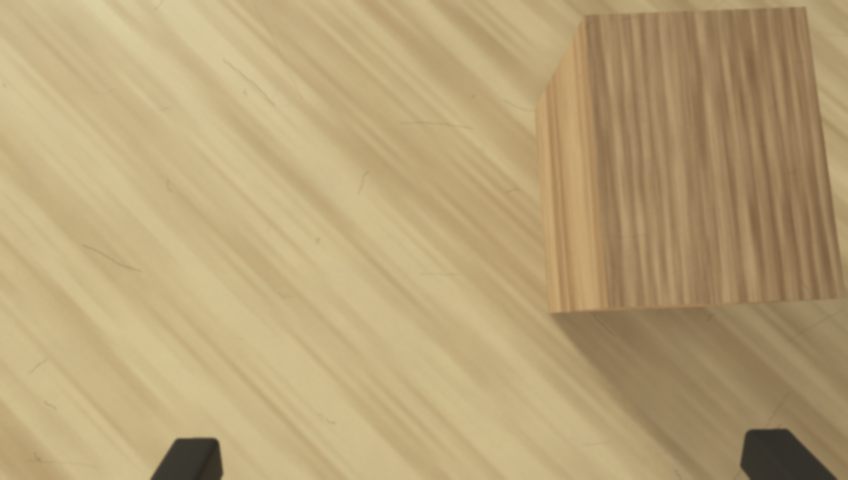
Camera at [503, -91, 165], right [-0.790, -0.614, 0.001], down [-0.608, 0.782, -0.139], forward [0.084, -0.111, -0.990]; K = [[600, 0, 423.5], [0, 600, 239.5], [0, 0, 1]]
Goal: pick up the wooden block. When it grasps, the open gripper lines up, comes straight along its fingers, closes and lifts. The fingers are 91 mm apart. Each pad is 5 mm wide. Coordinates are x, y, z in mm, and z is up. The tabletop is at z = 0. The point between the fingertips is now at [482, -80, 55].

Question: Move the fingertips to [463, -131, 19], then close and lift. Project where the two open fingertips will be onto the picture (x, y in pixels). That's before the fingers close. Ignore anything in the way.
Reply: [469, 300] and [846, 295]

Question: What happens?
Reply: It's held firmly, and lifts cleanly.

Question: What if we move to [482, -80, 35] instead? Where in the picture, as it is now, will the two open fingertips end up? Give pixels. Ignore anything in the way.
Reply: [253, 434] and [689, 427]

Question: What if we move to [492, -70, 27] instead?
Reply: [198, 435] and [609, 429]

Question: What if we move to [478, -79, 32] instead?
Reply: [268, 448] and [697, 442]
